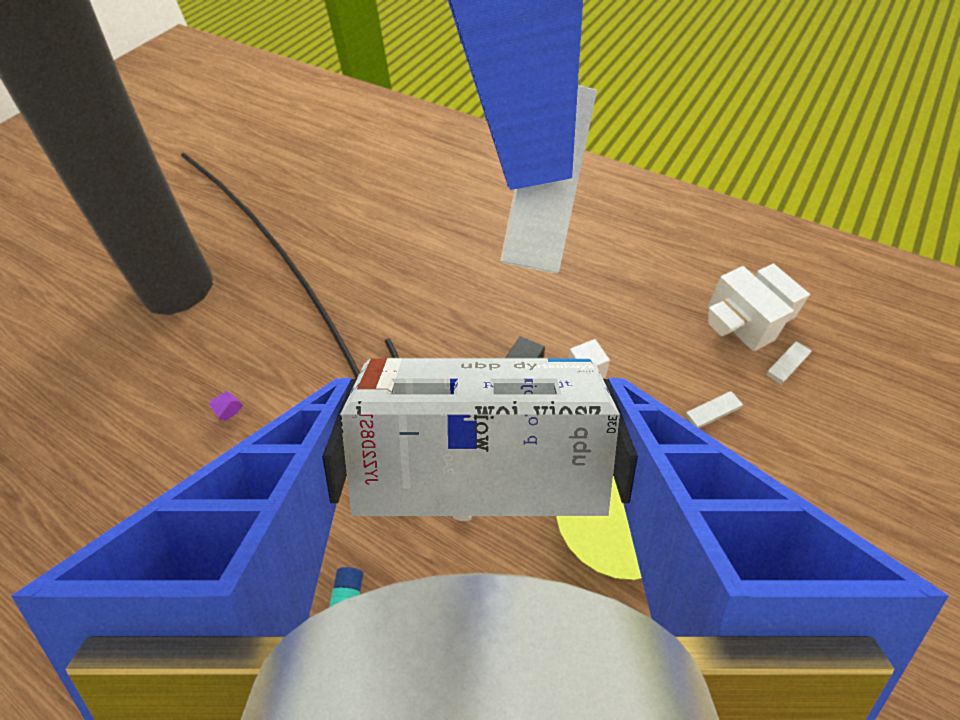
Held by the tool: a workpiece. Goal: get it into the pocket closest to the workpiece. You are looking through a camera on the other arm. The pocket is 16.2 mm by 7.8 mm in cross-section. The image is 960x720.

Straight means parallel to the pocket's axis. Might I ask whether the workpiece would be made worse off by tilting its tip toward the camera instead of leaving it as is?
Yes

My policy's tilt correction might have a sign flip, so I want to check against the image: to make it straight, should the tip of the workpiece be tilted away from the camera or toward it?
The tip should be tilted away from the camera.

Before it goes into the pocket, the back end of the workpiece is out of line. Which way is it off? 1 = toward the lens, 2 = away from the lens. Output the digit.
2

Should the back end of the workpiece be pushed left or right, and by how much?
Left, 9.6°

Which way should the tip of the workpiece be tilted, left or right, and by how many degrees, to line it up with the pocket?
Right, 9.6 degrees

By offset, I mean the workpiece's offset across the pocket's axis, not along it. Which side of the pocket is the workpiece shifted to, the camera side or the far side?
The far side, 7 mm.
